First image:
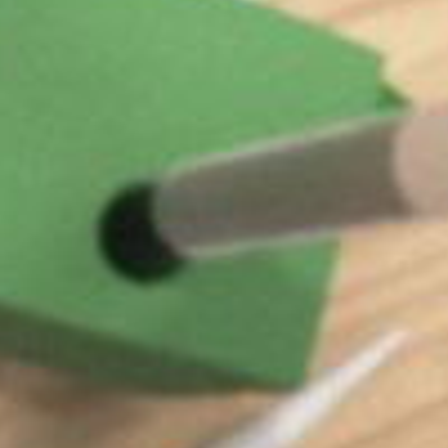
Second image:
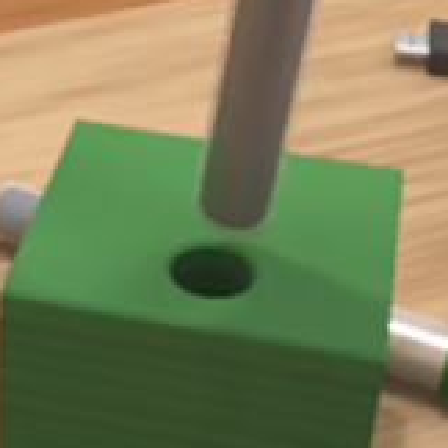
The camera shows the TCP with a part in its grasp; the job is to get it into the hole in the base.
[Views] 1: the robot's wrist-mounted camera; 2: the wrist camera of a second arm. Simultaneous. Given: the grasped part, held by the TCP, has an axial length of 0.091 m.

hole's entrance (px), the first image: [148, 233]
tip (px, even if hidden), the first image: [193, 208]
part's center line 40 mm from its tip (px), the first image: [411, 167]
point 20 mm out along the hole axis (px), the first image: [228, 214]
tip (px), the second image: [231, 215]
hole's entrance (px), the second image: [212, 268]
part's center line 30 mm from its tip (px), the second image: [274, 5]
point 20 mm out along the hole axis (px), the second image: [226, 135]
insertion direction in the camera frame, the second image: [-0.04, 0.84, 0.54]
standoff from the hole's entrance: 6.7 mm
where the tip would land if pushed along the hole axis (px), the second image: [226, 258]
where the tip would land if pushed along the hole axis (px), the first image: [168, 215]
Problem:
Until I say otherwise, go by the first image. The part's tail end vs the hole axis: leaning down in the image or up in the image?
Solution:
down
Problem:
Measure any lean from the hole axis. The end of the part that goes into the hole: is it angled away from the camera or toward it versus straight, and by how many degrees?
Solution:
Toward the camera, 3.8°
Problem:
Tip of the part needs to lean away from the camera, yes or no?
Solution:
Yes
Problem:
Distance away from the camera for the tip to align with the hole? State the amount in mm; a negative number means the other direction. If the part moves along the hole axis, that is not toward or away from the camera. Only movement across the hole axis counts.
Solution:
-2.6
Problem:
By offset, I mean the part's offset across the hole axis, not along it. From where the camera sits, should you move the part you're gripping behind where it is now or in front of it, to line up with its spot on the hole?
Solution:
In front
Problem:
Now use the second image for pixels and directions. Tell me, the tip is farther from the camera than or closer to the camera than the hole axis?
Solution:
farther
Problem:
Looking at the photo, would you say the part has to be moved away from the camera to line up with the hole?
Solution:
No
